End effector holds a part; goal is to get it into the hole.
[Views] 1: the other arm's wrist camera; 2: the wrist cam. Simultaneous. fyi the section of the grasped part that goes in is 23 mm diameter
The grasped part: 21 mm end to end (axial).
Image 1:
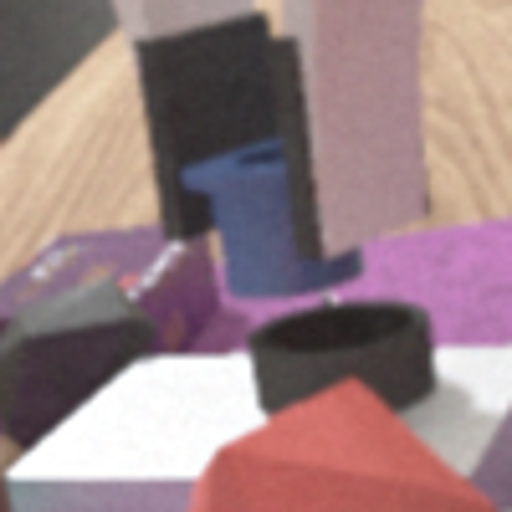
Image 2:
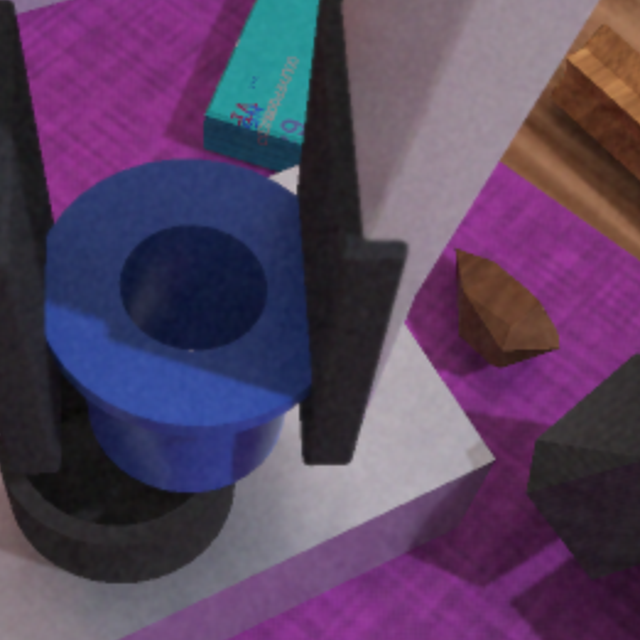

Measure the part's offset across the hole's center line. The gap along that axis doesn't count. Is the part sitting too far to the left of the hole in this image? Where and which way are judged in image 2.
No
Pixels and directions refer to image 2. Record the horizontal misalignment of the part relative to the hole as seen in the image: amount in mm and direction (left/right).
8.4 mm right
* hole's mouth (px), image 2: (117, 433)
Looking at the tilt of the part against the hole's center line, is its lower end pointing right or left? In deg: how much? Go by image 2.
left, 1.1°
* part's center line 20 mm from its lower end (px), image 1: (277, 161)
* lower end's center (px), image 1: (295, 279)
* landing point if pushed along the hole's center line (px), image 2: (186, 436)
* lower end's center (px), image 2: (187, 403)
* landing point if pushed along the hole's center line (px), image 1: (302, 321)
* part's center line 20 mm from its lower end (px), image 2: (193, 293)
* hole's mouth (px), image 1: (337, 327)
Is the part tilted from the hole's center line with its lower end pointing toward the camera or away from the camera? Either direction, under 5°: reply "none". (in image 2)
none
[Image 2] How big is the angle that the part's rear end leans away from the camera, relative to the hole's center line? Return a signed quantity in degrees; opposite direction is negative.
-0.4
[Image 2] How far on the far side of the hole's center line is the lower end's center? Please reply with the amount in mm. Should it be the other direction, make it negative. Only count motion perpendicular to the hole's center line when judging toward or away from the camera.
-0.6
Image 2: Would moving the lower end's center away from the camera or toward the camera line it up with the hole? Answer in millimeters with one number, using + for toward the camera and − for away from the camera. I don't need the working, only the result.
-0.6
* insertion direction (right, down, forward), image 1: [0.18, 0.93, 0.32]
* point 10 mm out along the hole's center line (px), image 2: (113, 387)
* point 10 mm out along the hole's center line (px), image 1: (328, 268)
